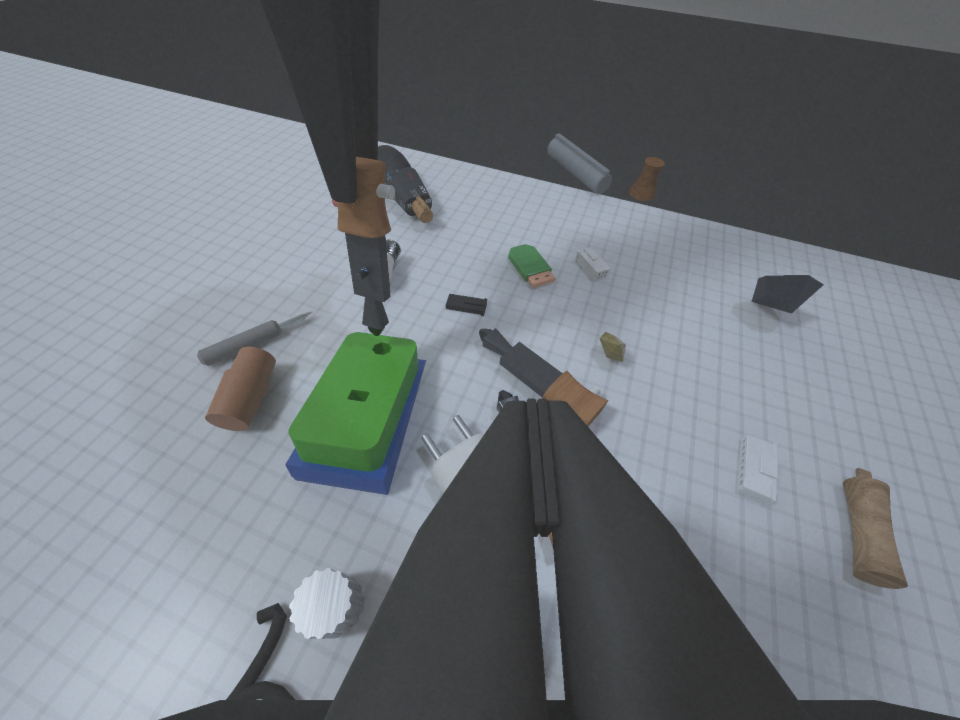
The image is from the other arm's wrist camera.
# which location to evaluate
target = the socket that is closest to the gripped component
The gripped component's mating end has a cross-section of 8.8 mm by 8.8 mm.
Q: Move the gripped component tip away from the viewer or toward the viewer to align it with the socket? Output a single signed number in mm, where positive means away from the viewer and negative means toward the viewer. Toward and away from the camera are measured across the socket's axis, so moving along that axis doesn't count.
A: -2.4

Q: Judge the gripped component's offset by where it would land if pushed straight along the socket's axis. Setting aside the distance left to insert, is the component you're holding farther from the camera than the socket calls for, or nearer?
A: Farther

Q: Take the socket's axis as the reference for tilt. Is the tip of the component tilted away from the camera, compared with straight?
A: No

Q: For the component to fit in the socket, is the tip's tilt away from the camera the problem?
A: No

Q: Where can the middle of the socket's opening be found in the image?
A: (382, 348)

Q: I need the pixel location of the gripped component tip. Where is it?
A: (377, 334)

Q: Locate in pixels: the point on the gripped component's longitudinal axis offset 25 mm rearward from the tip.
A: (372, 294)

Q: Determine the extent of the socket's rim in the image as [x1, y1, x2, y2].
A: [372, 342, 391, 354]

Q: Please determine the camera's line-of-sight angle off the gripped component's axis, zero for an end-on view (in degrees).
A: 56

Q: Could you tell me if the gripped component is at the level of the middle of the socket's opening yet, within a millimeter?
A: No

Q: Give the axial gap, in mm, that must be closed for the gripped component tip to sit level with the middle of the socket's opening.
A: 8.8 mm

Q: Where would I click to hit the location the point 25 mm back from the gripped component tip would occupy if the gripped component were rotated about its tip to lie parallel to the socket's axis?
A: (370, 296)

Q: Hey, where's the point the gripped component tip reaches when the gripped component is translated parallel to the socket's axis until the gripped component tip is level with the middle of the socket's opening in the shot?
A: (378, 345)

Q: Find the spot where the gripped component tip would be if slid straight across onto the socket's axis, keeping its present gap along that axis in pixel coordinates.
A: (380, 336)
